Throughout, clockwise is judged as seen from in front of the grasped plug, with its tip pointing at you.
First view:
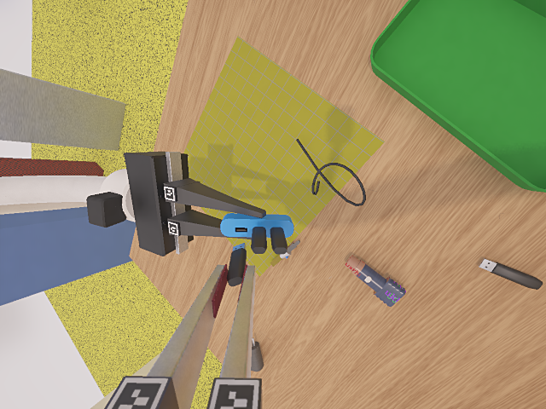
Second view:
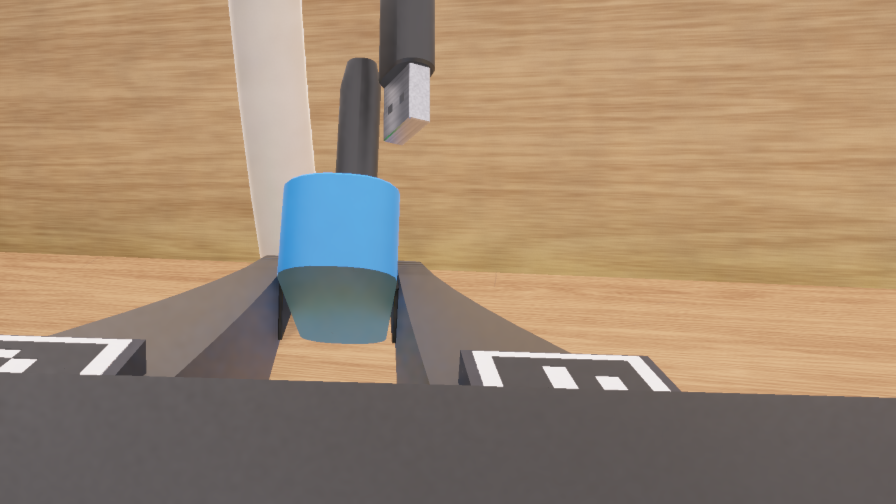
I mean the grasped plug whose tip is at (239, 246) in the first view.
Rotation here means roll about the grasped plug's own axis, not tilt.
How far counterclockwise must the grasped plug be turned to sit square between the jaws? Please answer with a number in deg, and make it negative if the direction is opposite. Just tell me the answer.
+21

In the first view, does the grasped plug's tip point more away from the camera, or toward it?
Away

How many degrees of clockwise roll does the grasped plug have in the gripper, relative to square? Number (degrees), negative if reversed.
+21
